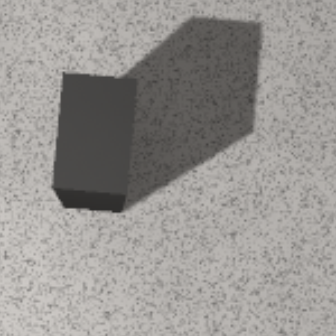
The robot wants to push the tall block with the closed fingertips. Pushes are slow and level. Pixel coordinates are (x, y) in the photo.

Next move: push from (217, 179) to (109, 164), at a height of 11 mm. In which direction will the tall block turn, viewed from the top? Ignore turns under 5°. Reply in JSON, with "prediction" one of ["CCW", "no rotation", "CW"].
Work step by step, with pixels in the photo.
In the photo, it goes mostly left.
The center of mass is at (96, 151). Projected to the push's height, it's at (96, 163).
The push's line passes through the center of mass.
Pushing left, through the center of mass, slides it with almost no turn.
Answer: {"prediction": "no rotation"}
